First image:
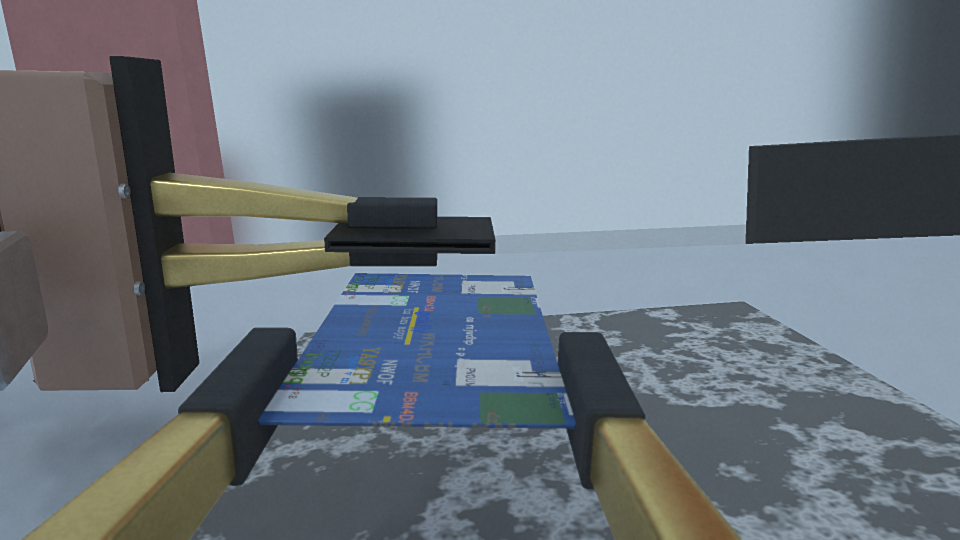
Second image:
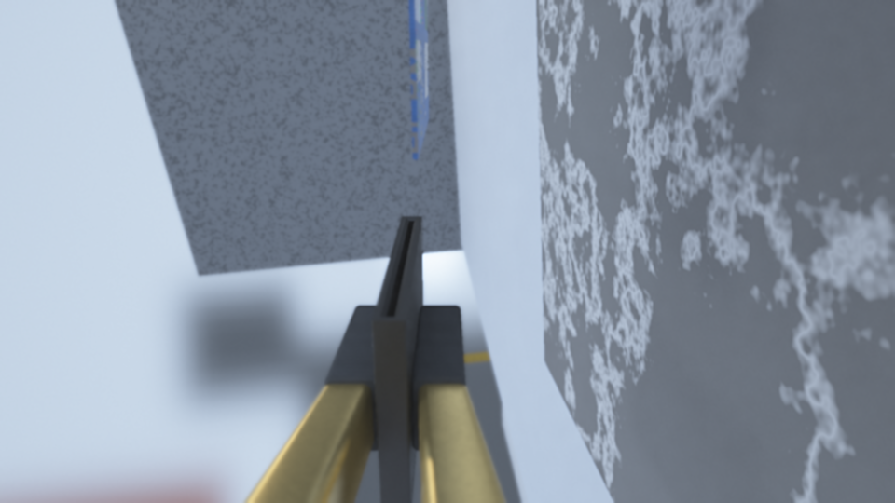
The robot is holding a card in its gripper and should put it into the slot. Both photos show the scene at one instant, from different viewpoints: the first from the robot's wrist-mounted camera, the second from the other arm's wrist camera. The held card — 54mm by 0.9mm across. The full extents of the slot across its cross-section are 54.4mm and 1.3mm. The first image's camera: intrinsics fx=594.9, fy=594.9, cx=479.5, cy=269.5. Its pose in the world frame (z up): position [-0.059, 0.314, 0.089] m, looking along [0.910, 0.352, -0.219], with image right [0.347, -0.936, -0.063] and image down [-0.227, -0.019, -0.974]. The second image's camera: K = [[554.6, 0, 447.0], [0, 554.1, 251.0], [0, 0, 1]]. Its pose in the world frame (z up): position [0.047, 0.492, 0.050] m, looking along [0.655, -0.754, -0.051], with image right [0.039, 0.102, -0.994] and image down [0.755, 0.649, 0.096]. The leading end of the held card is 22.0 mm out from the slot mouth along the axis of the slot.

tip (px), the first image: [443, 275]
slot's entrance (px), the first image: [410, 245]
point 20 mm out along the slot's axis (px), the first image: [404, 262]
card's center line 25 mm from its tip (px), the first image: [438, 303]
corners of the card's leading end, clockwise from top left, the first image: [359, 272], [526, 275], [525, 278], [359, 275]
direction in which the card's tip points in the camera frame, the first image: [-0.01, -0.29, 0.96]
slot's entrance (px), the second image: [403, 255]
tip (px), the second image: [422, 135]
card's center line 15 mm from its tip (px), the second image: [421, 57]
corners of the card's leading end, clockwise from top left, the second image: [425, 120], [428, 120], [418, 158], [413, 158]
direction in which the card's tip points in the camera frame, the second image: [0.00, 0.94, 0.34]
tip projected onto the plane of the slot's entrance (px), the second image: [424, 237]
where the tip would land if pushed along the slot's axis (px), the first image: [445, 256]

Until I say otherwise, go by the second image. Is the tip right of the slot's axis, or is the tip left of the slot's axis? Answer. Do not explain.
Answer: right

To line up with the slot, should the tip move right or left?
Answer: left

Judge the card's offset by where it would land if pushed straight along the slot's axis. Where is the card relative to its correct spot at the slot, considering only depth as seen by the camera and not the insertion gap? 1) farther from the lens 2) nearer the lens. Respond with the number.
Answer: 1

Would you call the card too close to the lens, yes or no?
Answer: No

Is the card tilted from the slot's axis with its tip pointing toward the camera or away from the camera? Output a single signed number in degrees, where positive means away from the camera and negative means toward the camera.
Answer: +1
